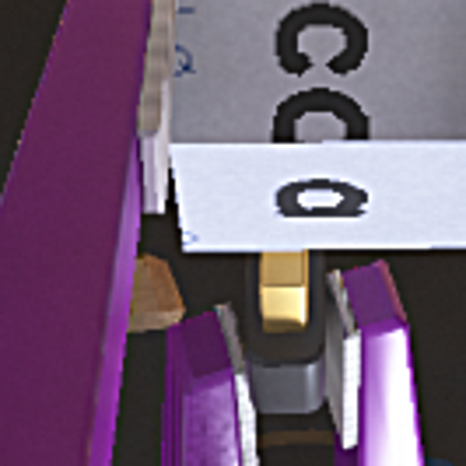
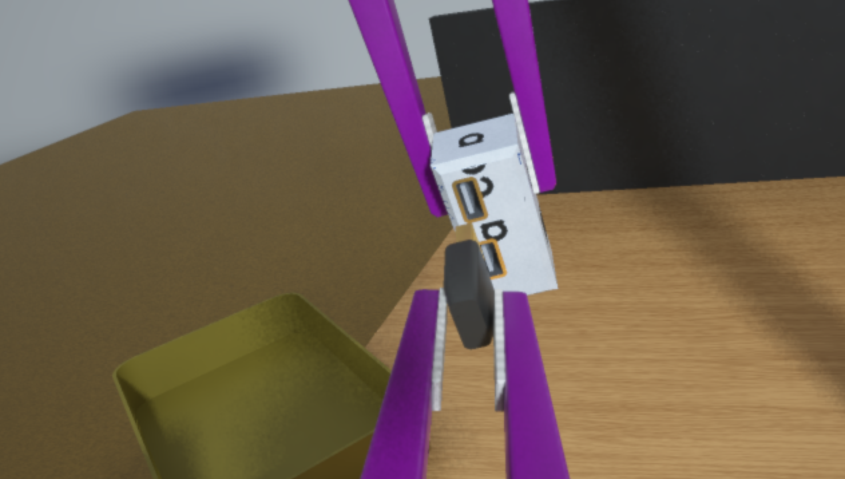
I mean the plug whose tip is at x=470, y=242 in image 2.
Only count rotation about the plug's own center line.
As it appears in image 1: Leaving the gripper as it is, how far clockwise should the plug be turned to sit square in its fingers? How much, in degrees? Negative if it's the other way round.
-17.2
